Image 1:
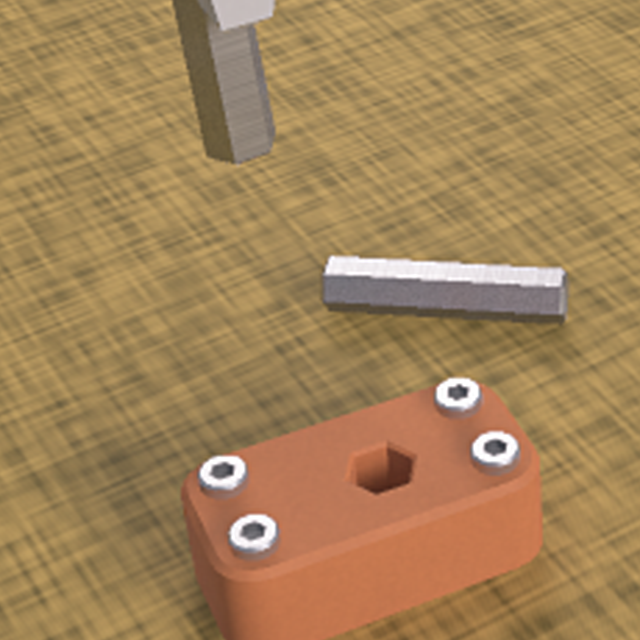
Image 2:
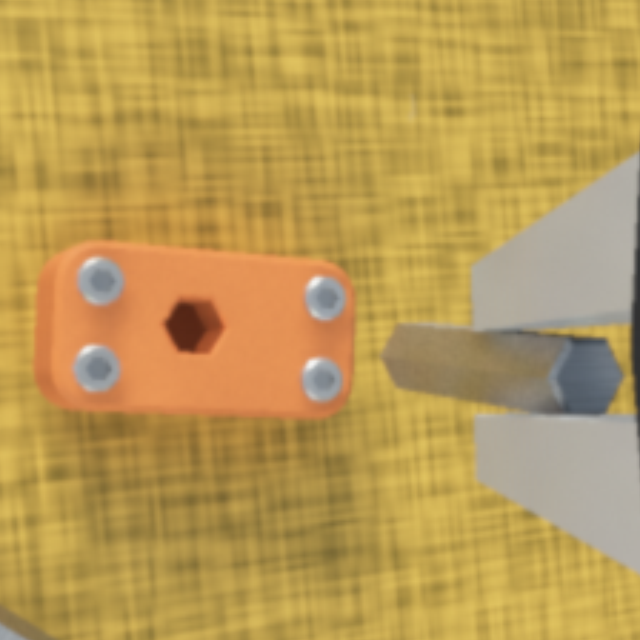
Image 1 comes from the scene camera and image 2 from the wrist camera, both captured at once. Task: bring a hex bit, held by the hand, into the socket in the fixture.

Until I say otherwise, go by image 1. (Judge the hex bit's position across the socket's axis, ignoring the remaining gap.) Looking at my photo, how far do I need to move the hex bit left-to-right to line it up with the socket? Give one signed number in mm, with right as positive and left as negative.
+11.3 mm
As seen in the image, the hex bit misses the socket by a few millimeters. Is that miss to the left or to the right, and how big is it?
To the left, 11.3 mm
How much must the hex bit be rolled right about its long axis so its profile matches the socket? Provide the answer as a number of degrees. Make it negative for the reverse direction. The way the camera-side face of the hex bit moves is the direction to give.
-4
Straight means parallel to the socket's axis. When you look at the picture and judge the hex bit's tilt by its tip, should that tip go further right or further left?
The tip should go further left.
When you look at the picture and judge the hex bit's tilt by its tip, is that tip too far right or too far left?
The tip is too far right.
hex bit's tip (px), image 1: (242, 148)
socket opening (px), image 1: (381, 467)
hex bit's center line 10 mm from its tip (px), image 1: (225, 67)
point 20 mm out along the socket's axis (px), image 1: (368, 341)
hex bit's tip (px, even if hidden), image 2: (411, 355)
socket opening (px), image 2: (196, 326)
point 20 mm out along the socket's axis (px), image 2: (241, 318)
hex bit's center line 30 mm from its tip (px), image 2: (557, 374)
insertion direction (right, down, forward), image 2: [-0.45, 0.00, 0.89]
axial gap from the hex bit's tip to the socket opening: 47.8 mm
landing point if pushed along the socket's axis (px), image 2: (268, 364)
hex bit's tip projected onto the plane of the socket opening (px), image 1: (287, 471)
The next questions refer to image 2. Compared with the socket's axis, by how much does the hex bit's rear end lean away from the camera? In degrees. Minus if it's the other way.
1
